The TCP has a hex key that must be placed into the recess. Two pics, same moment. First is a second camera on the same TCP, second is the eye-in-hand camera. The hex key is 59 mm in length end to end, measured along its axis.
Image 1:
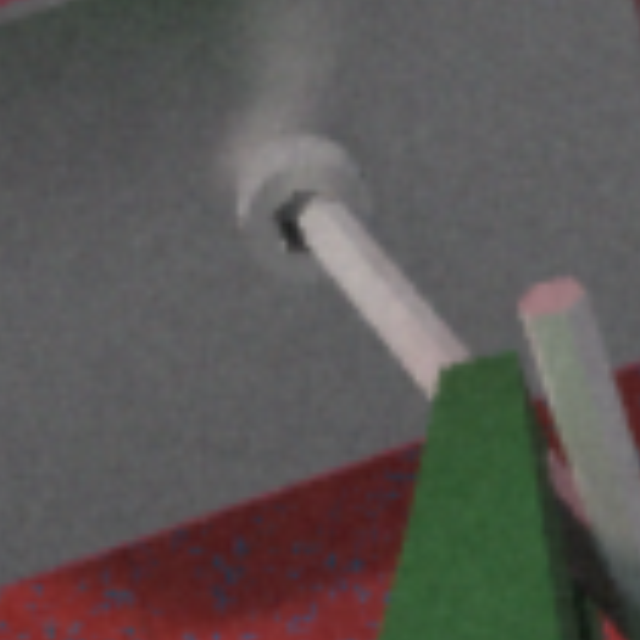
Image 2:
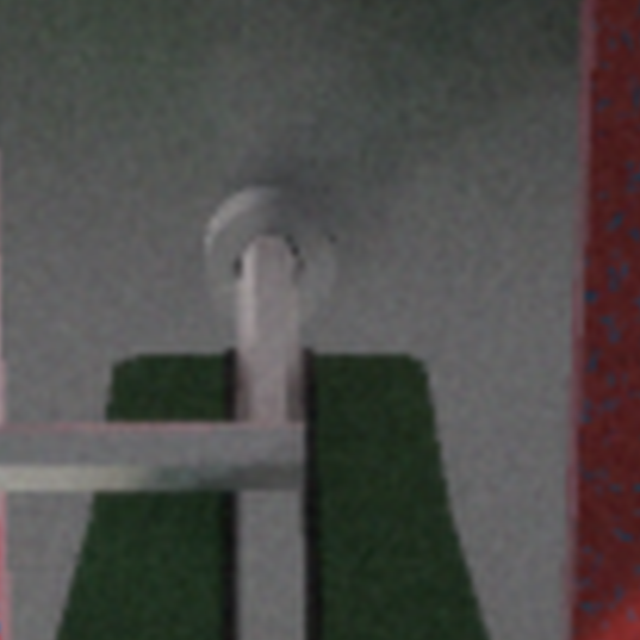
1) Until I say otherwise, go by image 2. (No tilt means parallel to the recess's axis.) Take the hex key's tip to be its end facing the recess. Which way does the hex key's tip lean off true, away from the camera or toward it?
Away

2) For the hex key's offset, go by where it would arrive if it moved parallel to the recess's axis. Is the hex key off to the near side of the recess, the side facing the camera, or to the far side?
near

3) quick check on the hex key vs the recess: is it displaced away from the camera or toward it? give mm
toward the camera, 0.8 mm
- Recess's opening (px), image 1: (309, 222)
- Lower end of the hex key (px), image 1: (321, 220)
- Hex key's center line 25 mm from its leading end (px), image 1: (448, 374)
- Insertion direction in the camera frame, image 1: [-0.19, -0.48, 0.86]
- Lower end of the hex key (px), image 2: (268, 258)
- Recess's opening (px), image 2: (269, 267)
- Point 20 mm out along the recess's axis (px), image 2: (267, 376)
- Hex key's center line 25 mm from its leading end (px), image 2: (269, 331)
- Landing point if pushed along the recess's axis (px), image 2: (268, 256)
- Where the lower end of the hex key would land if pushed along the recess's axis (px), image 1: (320, 217)

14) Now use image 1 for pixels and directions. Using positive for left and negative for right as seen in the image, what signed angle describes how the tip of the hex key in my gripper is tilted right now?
9°

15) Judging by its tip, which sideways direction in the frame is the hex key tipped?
Left
